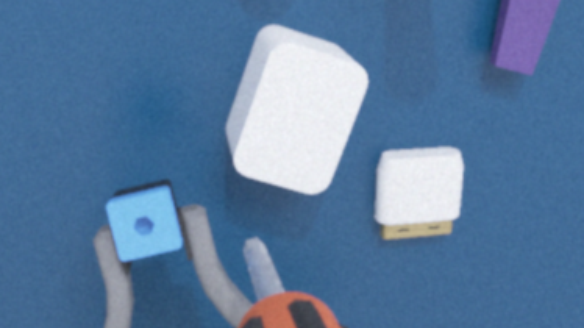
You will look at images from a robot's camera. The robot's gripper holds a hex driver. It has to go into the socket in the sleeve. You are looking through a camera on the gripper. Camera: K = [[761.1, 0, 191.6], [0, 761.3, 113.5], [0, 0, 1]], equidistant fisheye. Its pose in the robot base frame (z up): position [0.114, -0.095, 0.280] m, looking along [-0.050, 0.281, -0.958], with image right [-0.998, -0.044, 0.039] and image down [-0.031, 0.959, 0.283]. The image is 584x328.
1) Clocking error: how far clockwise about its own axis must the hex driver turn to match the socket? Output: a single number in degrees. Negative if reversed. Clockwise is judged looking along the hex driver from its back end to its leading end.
1
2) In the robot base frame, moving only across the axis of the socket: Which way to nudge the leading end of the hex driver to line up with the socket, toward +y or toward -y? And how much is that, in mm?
+y, 1.3 mm
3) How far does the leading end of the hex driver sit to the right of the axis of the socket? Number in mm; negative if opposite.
29.4
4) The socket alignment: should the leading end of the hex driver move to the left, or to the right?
left
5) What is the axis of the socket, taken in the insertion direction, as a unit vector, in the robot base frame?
[-0.05, 0.23, -0.97]
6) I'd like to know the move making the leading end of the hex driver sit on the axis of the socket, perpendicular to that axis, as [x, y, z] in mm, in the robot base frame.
[29.3, 1.3, -1.1]
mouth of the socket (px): (144, 226)
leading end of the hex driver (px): (253, 247)
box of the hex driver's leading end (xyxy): [243, 237, 263, 257]
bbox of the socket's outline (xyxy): [133, 216, 154, 235]
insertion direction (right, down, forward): [0.00, -0.06, 1.00]
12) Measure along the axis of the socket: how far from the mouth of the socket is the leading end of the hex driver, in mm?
Unclear from nearly end-on: probably 16 to 39 mm. A look from the side would settle it.
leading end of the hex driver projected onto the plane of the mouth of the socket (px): (245, 225)
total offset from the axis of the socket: 29.4 mm
